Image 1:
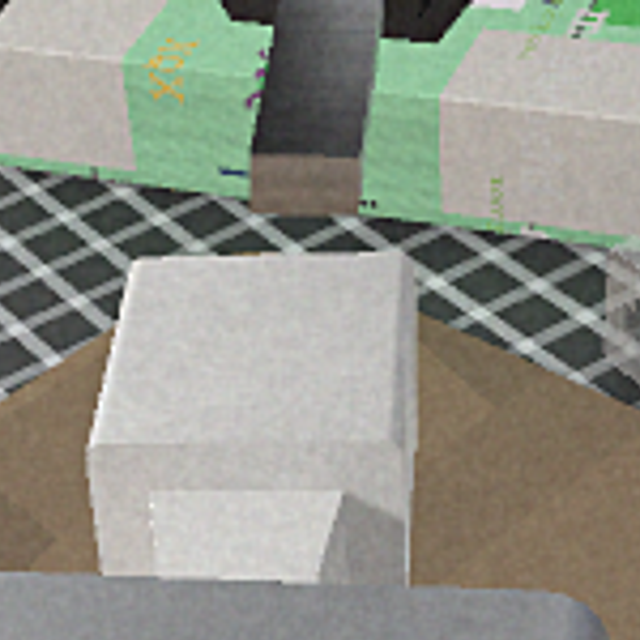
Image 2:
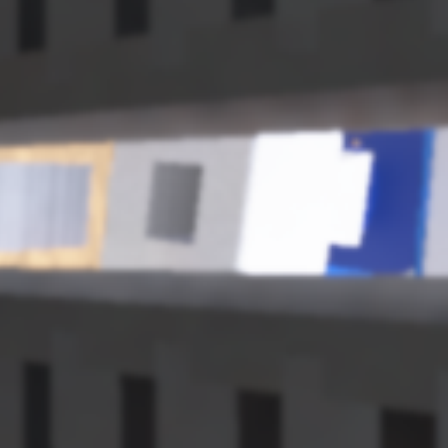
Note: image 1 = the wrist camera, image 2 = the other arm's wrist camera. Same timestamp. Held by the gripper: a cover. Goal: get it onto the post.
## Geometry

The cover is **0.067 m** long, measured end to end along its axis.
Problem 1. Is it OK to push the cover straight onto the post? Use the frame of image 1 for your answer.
Not yet. Twist the cover 3 degrees clockwise, as seen from its back end. Then push it straight on.
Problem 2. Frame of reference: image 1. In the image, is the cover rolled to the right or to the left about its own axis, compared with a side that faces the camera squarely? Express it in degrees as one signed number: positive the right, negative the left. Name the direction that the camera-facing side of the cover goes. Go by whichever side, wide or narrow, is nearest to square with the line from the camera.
-10
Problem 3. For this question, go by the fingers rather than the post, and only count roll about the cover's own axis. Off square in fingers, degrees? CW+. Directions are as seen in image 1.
-3°
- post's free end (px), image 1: x=304, y=186
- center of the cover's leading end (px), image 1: x=276, y=355
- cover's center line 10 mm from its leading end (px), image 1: x=260, y=472
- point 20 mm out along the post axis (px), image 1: x=272, y=387
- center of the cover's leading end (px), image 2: x=173, y=202
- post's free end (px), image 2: x=66, y=204
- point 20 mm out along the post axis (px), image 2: x=194, y=201
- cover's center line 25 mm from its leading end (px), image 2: x=303, y=196
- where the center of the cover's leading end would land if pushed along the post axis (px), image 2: x=64, y=204
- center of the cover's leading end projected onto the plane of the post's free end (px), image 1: x=303, y=189
